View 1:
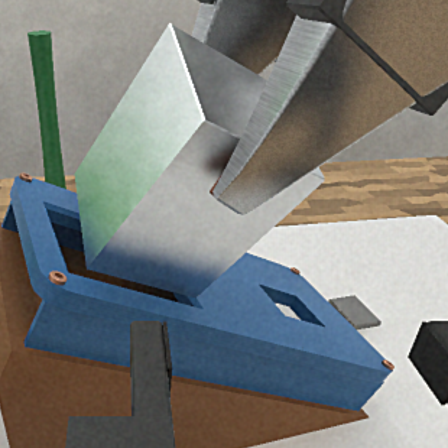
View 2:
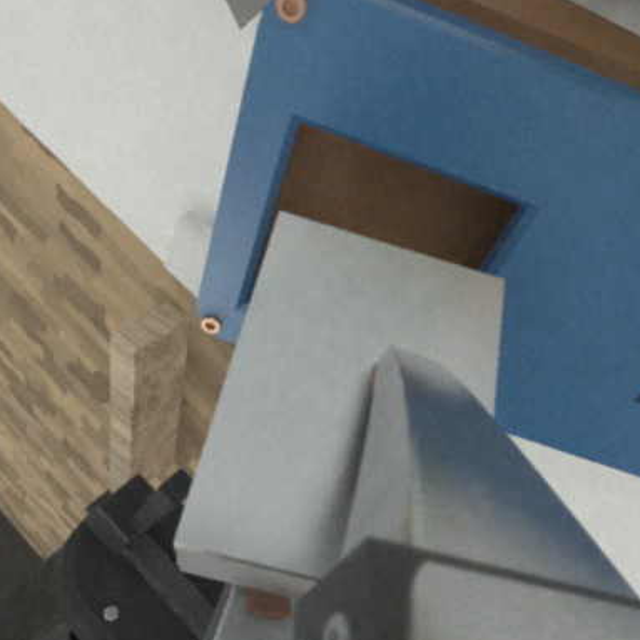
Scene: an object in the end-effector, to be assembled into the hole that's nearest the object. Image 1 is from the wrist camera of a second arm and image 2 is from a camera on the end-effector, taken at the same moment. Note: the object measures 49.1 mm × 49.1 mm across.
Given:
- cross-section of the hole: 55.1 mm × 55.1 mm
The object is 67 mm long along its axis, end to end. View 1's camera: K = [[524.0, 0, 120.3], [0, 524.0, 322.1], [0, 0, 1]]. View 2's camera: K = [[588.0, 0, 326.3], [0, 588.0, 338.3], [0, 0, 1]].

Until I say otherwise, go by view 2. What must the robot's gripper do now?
Tilt the object's tail end 3 deg to the right and 20 deg nearer to the camera, pivoting on its leading end. Turn it 3 deg clockwise, as seen from its tail end. Move the object 3.8 mm nearer to the camera. Then push it straight in.
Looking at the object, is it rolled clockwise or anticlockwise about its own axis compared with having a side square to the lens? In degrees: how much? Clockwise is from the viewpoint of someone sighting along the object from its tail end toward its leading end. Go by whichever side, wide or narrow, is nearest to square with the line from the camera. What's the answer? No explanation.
9 deg clockwise
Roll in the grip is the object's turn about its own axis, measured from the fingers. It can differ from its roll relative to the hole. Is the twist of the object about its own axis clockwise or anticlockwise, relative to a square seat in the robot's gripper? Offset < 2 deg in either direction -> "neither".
Anticlockwise
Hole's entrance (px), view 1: [120, 253]
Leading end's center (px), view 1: [134, 236]
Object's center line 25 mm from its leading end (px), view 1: [170, 193]
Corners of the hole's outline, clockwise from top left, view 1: [47, 204], [155, 239], [198, 305], [71, 271]
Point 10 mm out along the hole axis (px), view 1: [130, 232]
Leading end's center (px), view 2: [363, 301]
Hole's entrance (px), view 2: [371, 264]
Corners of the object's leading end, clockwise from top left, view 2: [279, 209], [504, 277], [423, 367], [256, 318]
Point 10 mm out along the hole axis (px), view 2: [367, 288]
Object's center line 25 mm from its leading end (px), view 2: [343, 394]
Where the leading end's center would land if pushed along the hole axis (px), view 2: [367, 276]
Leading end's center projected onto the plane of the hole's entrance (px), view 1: [123, 257]
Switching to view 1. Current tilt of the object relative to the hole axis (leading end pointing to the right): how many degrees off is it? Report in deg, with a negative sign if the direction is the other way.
-10
